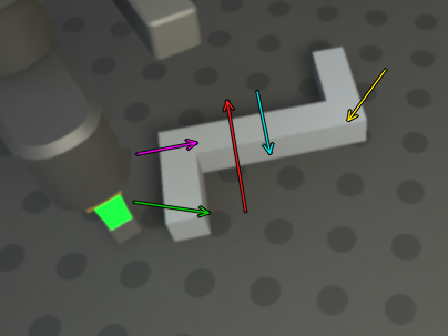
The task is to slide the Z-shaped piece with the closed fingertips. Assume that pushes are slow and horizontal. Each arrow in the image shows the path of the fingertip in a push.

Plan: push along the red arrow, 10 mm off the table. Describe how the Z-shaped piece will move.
It slides, and turns clockwise by about 35° (seen from above).
